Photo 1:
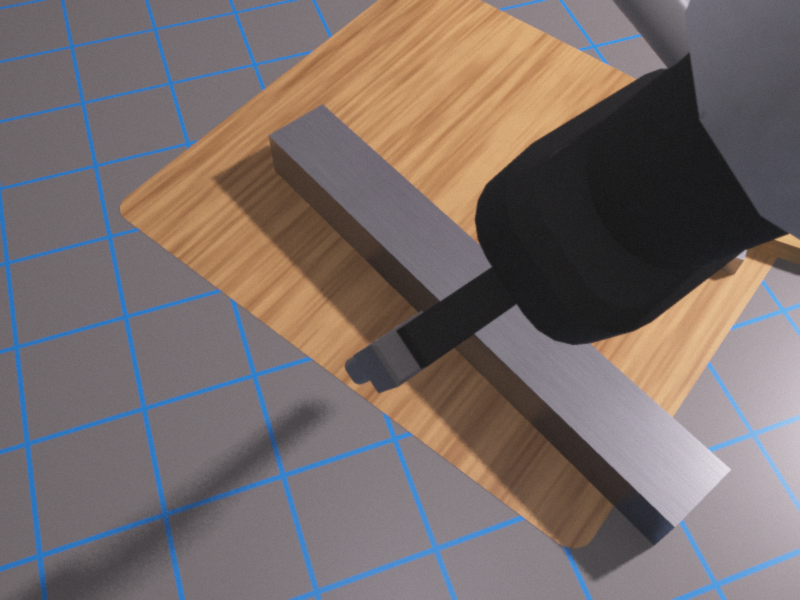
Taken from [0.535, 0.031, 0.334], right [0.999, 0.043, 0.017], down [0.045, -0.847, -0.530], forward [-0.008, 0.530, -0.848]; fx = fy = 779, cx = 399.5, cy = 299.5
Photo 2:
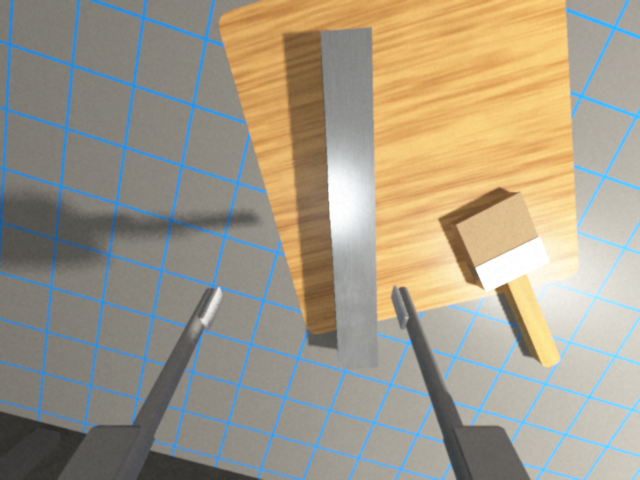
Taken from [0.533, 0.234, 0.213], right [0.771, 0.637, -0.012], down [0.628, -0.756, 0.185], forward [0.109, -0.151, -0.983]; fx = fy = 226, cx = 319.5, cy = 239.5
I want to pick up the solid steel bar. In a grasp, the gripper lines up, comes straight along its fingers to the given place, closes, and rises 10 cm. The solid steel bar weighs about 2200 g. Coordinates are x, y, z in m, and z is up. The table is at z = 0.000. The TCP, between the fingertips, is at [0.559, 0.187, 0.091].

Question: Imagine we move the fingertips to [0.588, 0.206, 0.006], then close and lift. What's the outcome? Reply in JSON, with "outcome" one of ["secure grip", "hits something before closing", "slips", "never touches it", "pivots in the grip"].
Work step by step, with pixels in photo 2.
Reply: Open fingertips: [298, 258] and [401, 257]
Their height above the table: 0.006 m
Way in: clear.
The fingers overlap it by 0.026 m from their tips.
Width at the pads: 0.036 m
Once gripped, the pads press on it head-on.
Weight: about 2200 g
Center of mass: [351, 220]
That's more twist than the pads can resist.
Answer: {"outcome": "pivots in the grip"}
